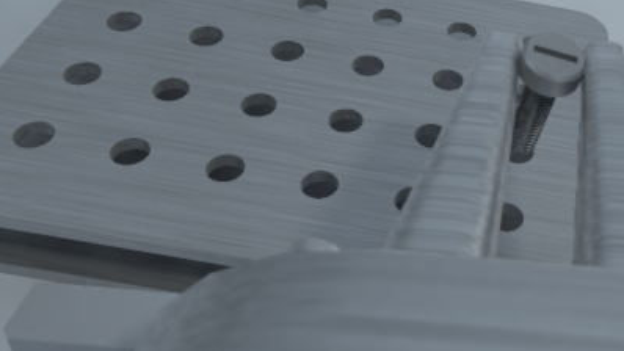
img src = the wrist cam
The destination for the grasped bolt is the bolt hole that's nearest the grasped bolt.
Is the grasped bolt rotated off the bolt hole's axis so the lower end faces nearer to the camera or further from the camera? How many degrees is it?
Further, 6 degrees

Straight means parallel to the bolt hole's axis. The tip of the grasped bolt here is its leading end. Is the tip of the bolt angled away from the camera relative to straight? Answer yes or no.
yes

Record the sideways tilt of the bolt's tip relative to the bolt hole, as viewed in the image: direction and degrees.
Left, 7°

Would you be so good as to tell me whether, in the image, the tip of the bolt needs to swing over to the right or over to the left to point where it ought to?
It needs to swing 7° over to the right.

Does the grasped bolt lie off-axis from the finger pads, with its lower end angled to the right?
No

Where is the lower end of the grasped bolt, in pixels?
(520, 141)

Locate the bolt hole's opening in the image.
(505, 217)

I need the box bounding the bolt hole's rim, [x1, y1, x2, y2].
[487, 203, 523, 231]

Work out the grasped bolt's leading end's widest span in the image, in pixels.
31 px

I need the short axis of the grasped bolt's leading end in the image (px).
24 px

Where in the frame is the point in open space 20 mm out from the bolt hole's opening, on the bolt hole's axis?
(522, 132)

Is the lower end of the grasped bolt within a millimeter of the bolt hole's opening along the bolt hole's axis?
No

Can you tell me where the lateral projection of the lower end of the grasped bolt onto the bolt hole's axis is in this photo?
(520, 141)

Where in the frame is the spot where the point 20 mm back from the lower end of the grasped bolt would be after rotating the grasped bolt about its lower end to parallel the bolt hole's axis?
(539, 43)

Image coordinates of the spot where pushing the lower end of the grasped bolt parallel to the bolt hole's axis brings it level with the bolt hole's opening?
(505, 217)

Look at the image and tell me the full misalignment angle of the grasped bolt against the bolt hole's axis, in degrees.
9 degrees
